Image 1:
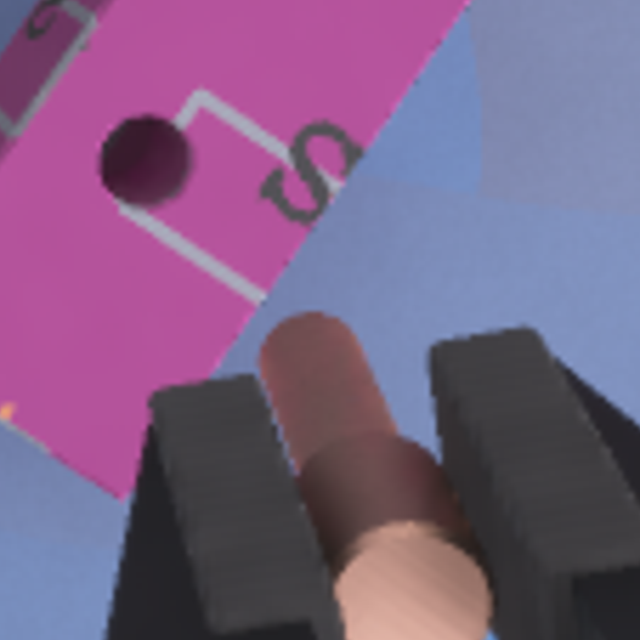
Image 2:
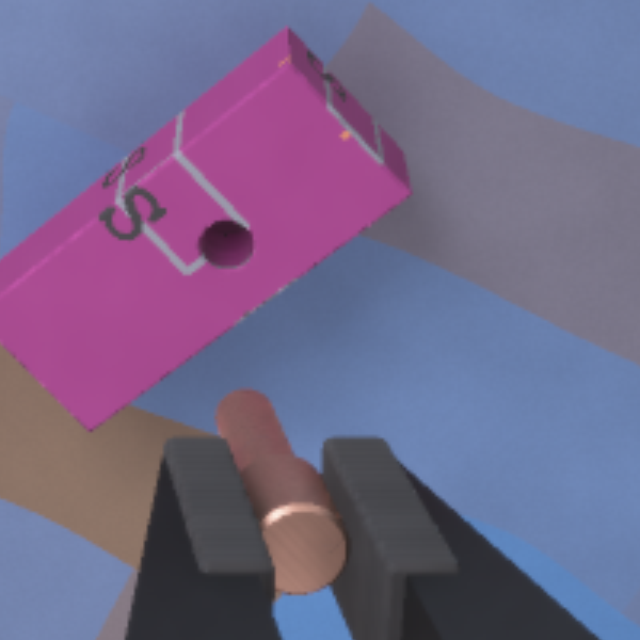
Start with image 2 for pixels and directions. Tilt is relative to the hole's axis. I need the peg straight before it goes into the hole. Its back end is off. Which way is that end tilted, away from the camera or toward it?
Toward the camera.

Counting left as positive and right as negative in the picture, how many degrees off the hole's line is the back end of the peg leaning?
-10°

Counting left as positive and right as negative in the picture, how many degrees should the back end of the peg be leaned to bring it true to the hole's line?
10°

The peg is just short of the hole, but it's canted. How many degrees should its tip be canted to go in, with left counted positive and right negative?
-10°

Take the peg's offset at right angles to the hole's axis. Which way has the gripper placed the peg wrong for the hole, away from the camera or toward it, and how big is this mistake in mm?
Toward the camera, 1.6 mm.

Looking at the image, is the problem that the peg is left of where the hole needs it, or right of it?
It's right of it.

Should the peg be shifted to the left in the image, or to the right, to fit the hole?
It should be shifted to the left.
